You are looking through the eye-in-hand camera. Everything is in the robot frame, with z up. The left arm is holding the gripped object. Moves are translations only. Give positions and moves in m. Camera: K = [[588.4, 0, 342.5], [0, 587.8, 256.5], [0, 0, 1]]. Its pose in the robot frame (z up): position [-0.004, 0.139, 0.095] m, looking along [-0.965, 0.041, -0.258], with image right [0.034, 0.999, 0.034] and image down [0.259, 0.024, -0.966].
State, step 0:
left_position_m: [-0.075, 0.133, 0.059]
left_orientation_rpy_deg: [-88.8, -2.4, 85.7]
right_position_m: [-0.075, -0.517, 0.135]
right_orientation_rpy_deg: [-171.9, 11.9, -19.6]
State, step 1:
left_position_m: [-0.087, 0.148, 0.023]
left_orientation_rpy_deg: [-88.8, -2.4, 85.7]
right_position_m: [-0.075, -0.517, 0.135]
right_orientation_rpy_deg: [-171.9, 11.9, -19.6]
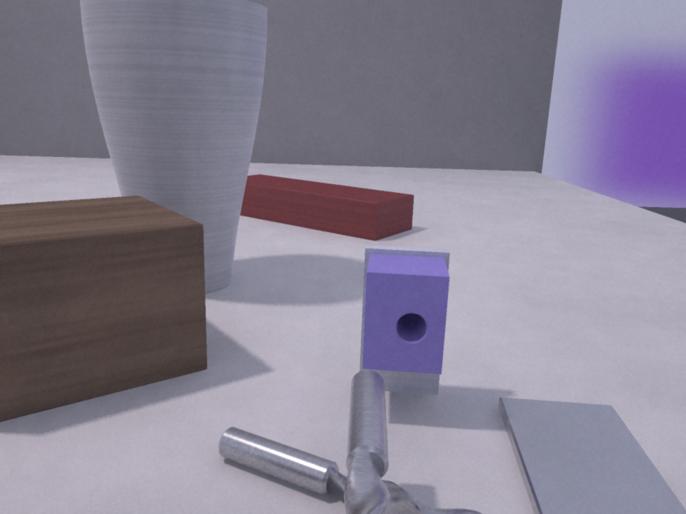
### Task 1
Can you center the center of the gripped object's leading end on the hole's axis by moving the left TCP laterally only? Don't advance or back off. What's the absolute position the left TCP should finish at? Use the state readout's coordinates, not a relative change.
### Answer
[-0.086, 0.160, 0.027]
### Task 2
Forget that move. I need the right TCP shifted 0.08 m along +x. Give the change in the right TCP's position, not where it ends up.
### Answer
[0.080, 0.000, 0.000]
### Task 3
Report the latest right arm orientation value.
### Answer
[-171.9, 11.9, -19.6]
